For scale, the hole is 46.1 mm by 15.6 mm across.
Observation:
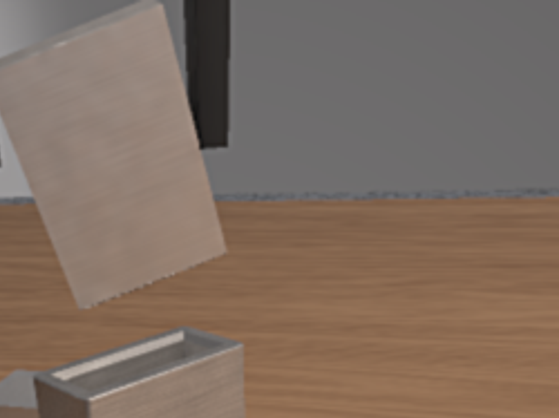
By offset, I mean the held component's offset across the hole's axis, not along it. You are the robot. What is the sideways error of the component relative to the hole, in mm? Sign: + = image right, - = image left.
+4.3 mm

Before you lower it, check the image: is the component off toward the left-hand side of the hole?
No

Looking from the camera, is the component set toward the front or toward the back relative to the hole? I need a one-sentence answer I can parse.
It is set toward the back.

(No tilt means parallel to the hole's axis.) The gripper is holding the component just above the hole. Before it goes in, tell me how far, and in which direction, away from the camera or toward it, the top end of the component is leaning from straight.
10 degrees, toward the camera

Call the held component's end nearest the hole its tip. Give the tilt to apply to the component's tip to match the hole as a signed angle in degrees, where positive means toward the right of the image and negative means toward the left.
-14°

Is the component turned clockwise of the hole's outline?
Yes.

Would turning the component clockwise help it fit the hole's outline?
No.

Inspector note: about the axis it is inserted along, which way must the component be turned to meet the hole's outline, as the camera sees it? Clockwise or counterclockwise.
counterclockwise
